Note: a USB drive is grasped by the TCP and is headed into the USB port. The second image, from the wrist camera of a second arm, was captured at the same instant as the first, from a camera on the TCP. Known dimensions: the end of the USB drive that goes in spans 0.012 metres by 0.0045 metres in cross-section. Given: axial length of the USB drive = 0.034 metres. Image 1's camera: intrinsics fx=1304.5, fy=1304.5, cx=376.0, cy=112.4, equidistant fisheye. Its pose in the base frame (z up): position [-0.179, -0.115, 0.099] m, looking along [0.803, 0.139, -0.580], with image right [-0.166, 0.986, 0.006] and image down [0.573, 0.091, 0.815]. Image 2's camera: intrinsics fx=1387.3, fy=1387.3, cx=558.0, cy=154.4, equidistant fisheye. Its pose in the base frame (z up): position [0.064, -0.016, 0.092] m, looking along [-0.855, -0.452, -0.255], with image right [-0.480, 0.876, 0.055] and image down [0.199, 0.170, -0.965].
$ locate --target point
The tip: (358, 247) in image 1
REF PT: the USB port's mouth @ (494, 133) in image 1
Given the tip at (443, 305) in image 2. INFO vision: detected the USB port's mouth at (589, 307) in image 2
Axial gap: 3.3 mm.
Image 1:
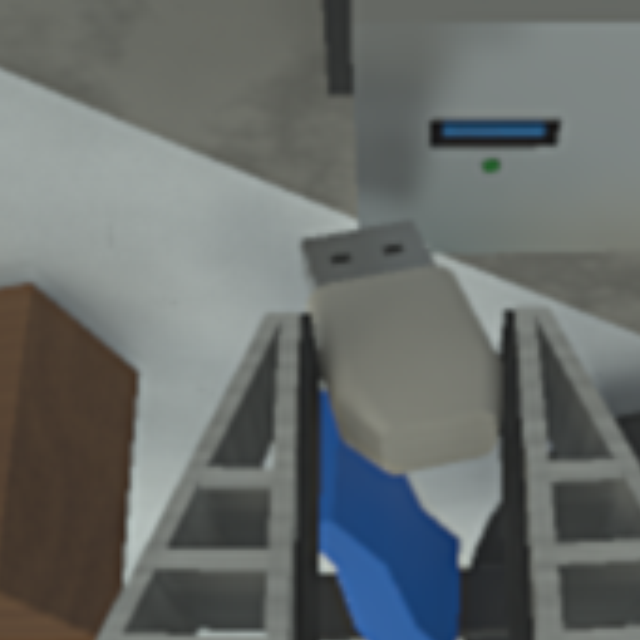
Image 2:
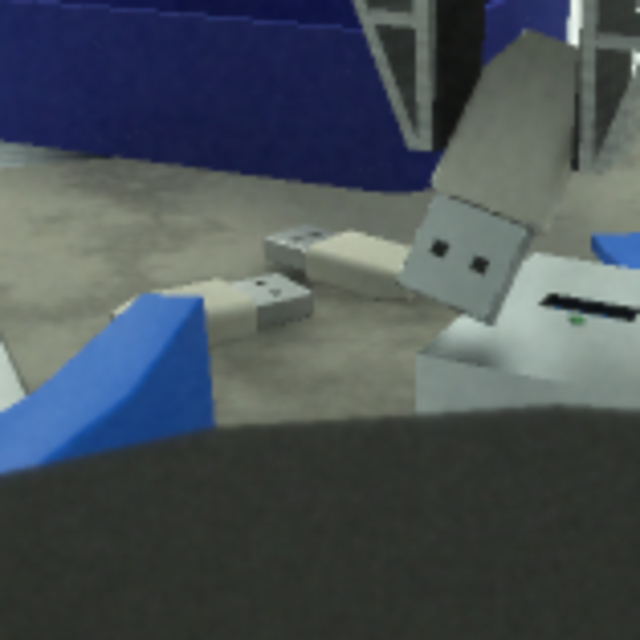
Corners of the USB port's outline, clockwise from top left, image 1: (429, 119), (562, 117), (557, 147), (428, 148)
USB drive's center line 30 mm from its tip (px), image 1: (426, 412)
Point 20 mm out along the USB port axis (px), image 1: (507, 324)
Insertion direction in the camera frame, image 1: [-0.01, -0.81, 0.58]
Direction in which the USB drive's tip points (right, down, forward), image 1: [-0.20, -0.37, 0.91]
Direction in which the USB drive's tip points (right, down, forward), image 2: [-0.40, 0.89, -0.21]
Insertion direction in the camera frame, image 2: [-0.06, 0.97, 0.26]
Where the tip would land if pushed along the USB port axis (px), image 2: (443, 331)
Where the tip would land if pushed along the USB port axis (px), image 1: (358, 219)

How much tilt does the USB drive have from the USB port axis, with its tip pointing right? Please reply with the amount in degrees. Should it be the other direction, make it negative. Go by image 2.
-21.2

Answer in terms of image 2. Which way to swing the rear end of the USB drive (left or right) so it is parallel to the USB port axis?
Left

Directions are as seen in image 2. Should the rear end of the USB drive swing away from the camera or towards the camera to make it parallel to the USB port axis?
Towards

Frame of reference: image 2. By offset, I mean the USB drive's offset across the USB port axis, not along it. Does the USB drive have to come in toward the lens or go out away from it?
out

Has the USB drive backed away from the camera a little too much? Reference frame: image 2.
No
